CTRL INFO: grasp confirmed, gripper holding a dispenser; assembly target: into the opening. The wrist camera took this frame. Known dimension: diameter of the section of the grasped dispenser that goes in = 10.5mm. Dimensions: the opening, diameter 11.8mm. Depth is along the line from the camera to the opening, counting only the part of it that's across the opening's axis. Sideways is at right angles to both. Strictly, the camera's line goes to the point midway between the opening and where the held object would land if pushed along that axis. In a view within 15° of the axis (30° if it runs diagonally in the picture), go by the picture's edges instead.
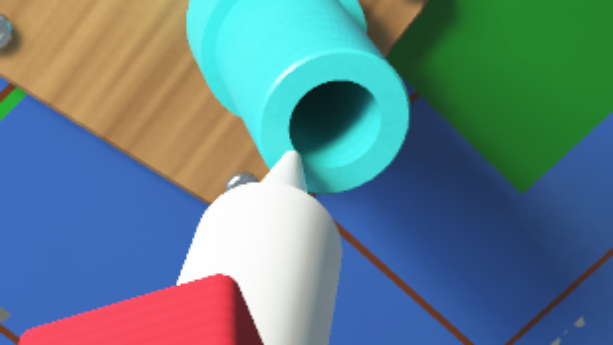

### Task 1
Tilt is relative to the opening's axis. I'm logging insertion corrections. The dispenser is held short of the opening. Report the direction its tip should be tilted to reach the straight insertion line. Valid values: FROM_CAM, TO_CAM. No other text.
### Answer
TO_CAM
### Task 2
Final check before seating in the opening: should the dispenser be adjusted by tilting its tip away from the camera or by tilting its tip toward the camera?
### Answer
It should be adjusted by tilting its tip 12.7° toward the camera.
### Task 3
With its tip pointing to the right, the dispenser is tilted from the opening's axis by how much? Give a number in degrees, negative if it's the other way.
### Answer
15.1
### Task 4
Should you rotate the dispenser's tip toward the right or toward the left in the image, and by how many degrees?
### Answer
Toward the left, 15.1°
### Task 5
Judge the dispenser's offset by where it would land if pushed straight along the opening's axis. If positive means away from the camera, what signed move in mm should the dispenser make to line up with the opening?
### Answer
-1 mm
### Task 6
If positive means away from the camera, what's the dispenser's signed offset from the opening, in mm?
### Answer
+1 mm
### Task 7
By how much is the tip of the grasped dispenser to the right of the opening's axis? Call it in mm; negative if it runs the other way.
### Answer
-7
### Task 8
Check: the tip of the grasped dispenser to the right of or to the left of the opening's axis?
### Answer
left
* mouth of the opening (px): (335, 124)
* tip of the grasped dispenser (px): (292, 158)
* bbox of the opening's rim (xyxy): [288, 80, 380, 167]
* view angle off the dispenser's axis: 22.6°
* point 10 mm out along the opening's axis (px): (357, 158)
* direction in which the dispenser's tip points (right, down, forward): [0.15, -0.39, 0.91]
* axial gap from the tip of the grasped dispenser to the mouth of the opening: 1 mm
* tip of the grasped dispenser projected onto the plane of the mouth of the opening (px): (291, 156)
